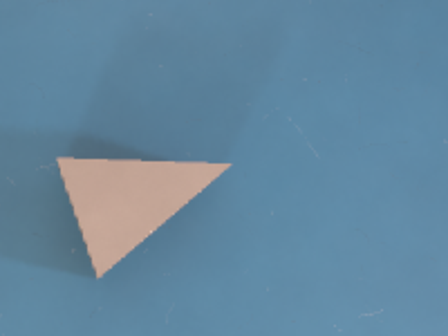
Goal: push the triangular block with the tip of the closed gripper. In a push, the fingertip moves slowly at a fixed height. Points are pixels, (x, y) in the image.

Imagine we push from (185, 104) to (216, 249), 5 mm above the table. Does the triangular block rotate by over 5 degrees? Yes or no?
Yes

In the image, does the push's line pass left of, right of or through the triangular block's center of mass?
Right of it

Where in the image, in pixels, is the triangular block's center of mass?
(127, 204)

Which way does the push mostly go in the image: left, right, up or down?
down
